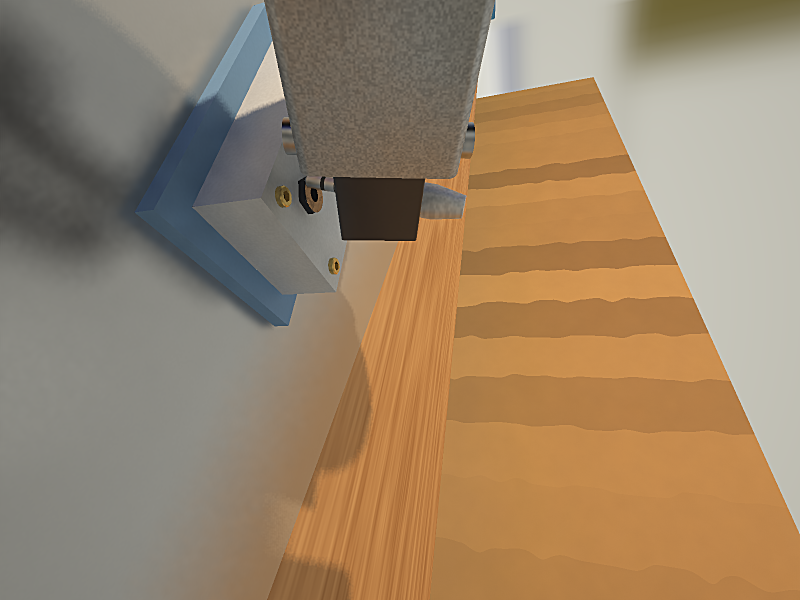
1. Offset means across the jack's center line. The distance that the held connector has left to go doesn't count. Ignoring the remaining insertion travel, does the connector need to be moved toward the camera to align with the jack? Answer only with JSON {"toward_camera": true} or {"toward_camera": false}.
{"toward_camera": false}

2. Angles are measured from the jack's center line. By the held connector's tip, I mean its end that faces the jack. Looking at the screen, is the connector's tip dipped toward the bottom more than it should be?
No

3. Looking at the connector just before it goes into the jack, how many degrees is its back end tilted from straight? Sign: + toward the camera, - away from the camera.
-2°

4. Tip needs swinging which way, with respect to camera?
Away from the camera.

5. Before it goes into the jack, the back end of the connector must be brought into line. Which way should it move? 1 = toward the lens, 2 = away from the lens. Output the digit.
1

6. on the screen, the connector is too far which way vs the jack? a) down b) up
b

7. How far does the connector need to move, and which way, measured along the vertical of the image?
3.6 mm toward the bottom
